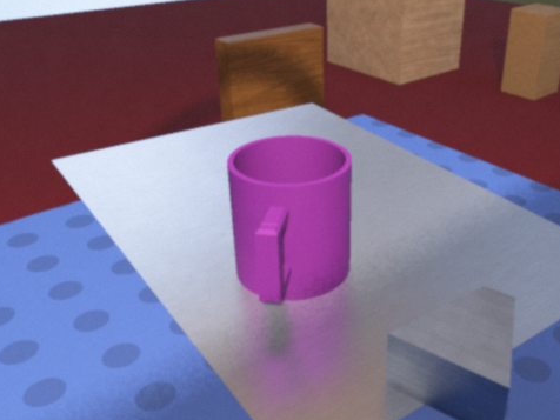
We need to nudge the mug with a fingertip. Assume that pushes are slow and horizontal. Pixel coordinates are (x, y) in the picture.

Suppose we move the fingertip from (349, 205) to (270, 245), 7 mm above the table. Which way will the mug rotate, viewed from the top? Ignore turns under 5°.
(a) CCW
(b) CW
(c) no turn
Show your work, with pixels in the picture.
In the picture, it goes mostly left.
The center of mass is at (290, 227). Projected to the push's height, it's at (291, 262).
The push's line passes above the center of mass.
Pushing left, above the center of mass, turns it counterclockwise.
Answer: a
